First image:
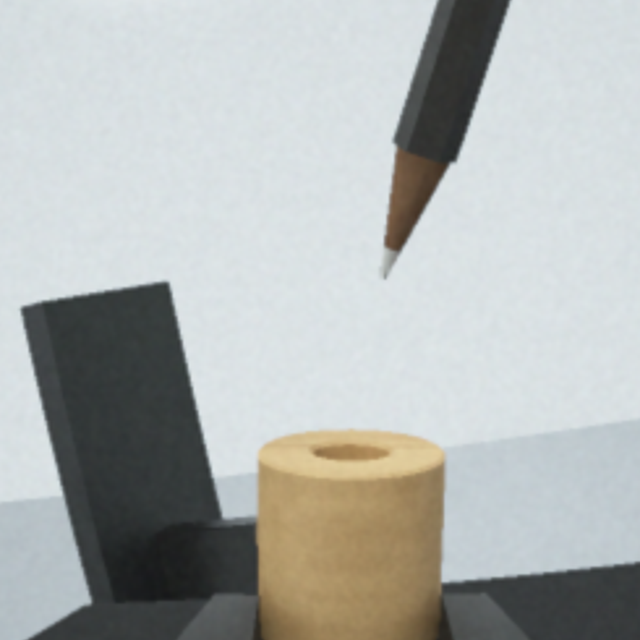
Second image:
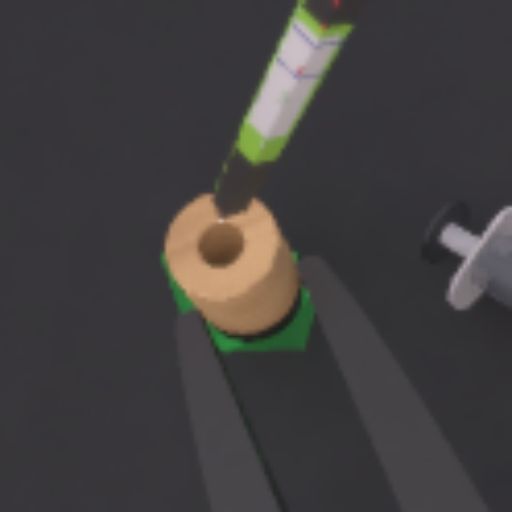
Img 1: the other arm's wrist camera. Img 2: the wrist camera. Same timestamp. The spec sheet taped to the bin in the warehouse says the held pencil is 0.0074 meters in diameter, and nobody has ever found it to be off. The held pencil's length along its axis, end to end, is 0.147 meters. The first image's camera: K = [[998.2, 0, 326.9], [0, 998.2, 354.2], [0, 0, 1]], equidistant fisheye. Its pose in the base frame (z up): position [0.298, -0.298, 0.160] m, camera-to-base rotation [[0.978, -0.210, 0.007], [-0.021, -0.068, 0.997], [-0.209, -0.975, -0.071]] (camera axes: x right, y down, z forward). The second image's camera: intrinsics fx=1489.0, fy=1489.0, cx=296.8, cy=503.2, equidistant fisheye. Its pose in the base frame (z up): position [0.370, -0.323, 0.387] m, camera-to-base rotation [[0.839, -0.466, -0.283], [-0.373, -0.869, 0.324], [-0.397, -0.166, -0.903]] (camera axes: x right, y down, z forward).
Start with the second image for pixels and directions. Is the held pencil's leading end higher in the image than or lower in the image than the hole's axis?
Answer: lower
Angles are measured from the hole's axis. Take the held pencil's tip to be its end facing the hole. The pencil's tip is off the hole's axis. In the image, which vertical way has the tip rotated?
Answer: Up
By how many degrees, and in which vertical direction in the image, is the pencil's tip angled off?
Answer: 6.5° up
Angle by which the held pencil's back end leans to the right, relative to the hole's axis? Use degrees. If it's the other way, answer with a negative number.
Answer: +20.4
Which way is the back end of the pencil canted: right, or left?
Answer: It's canted right.
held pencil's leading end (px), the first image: (382, 278)
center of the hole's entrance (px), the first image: (351, 449)
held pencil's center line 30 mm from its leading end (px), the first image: (467, 22)
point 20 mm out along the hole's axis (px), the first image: (352, 284)
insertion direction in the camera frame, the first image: [0.00, 0.99, 0.16]
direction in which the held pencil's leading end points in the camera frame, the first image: [-0.28, 0.88, 0.38]
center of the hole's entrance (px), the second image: (220, 243)
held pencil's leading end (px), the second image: (220, 219)
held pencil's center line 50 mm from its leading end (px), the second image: (263, 135)
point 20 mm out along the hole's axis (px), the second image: (196, 206)
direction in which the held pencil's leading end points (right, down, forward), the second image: [-0.18, 0.07, 0.98]
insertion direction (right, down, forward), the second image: [0.18, 0.18, 0.97]
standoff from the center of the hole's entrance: 21 mm
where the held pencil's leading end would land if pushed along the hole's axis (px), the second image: (244, 258)
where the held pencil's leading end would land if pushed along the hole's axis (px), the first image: (380, 460)
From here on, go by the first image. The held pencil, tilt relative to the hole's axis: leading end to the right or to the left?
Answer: left
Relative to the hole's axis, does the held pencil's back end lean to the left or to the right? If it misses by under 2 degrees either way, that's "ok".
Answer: right
